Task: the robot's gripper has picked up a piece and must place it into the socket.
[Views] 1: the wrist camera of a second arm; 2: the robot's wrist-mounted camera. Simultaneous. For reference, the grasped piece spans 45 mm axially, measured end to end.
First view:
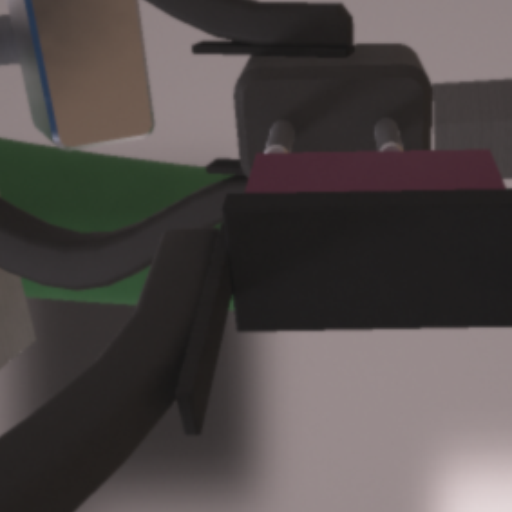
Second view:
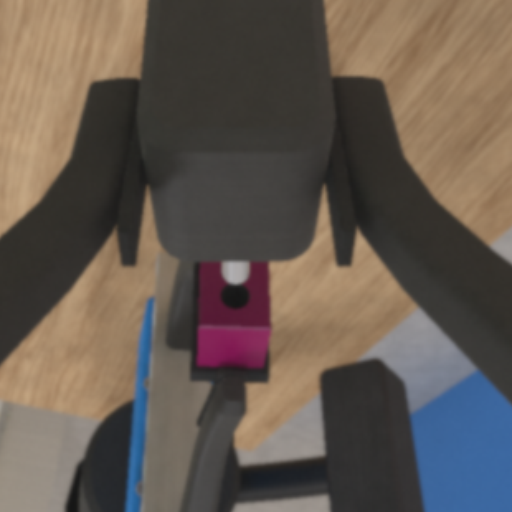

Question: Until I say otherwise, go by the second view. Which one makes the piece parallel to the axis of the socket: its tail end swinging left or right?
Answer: right

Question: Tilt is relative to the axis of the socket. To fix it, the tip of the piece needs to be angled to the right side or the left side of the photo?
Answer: It needs to be angled to the left side.

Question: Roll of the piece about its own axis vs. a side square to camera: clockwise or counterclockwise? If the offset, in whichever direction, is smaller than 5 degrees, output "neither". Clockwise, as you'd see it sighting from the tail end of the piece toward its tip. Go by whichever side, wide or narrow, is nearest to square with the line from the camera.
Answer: neither

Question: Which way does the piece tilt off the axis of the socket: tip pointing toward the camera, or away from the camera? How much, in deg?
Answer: away, 1 degree

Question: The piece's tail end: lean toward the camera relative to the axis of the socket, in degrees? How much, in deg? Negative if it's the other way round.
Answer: 1

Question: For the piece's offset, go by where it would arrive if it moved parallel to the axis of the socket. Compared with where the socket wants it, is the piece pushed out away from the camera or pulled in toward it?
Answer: Pulled in

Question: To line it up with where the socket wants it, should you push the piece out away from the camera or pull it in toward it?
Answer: Push out
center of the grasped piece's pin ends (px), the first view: (334, 157)
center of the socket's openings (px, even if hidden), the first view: (373, 196)
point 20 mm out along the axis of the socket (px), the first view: (370, 150)
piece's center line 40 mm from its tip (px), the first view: (334, 103)
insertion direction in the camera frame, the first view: [0.02, 0.56, -0.83]
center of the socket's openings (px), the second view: (235, 252)
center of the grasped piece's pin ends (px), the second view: (235, 223)
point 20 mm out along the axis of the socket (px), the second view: (241, 194)
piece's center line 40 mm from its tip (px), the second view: (235, 53)
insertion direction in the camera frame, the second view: [-0.02, 0.56, 0.83]
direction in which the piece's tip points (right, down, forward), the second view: [0.04, 0.54, 0.84]
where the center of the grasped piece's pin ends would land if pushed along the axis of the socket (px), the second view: (229, 279)
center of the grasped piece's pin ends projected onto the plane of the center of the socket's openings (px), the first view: (331, 203)
